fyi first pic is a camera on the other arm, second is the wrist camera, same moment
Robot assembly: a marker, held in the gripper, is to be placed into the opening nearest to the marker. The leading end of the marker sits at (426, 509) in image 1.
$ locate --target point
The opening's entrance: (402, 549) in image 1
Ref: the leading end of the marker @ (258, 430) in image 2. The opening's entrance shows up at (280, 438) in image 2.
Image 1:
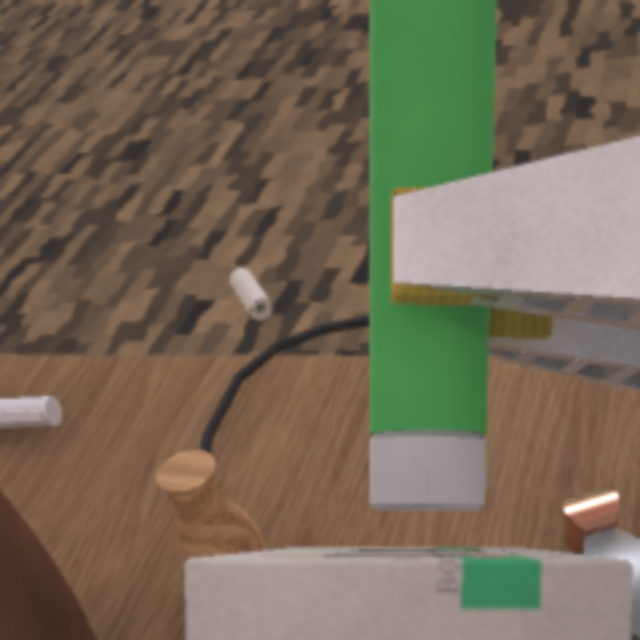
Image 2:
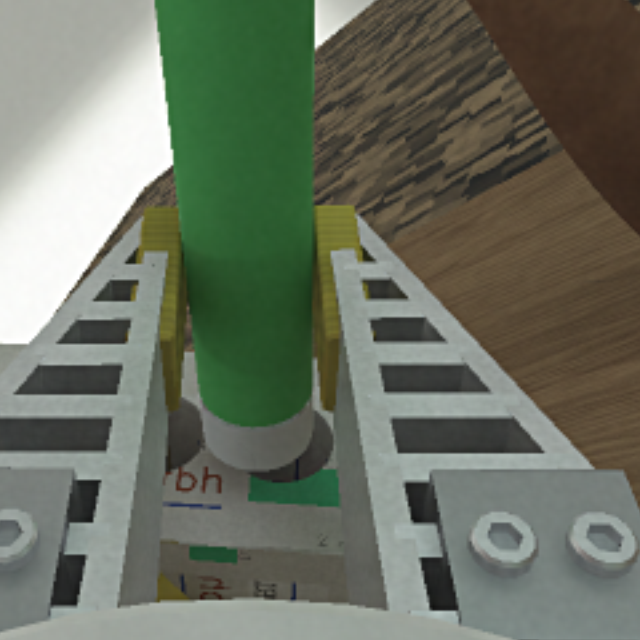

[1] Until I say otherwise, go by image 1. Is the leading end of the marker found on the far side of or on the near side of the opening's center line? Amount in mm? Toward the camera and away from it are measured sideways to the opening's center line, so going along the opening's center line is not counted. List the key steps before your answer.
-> Image 1: leading end at (426, 509), opening at (402, 549)
Image 2: leading end at (258, 430), opening at (280, 438)
Let g be the gap along the axis, d the offset away from image 1's camera, and s the offset to the right in image 1
s ≈ 3.8 mm
In image 1 it looks 6.3 mm out along the axis: 1.0 g + 0.02 d = 6.3
In image 2 it looks -3.7 mm across the axis (right is positive): 1.0 d - 0.03 s = -3.7
Solving: g = 6.4 mm, d = -3.6 mm
So: Near side, 3.6 mm
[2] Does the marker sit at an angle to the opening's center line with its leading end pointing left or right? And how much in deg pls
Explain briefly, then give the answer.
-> Leading end at (426, 509)
50 mm back along its center line: (431, 168)
If it were straight, that would be at (429, 172)
The difference has a component of 1.4 px right
At about 6.69 px/mm, that's 1.4 / 6.69 = 0.2 mm
Its rear end leans asin(0.2 / 50) = 0° that way
So: 0°
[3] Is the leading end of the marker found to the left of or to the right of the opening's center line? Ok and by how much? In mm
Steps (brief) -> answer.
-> Leading end at (426, 509), opening at (402, 549)
Gap along the axis ≈ 6.3 mm
Pushed straight in, it lands at (426, 549)
Its miss has a component of 23.6 px right
Scale that way ≈ 6.19 px/mm
Offset = 23.6 / 6.19 = 3.8 mm
So: Right, 3.8 mm
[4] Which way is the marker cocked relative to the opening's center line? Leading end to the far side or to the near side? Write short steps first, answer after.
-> Leading end at (426, 509)
50 mm back along its center line: (431, 168)
If it were straight, that would be at (429, 172)
The difference has a component of 4.8 px to the near side
At about 2.69 px/mm, that's 4.8 / 2.69 = 1.8 mm
Its rear end leans asin(1.8 / 50) = 2° that way, so its leading end points to the far side
So: Far side
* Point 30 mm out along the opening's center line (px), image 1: (403, 359)
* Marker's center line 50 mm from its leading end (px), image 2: (244, 184)
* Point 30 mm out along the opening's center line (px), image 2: (282, 312)
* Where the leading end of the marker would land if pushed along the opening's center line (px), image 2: (258, 454)
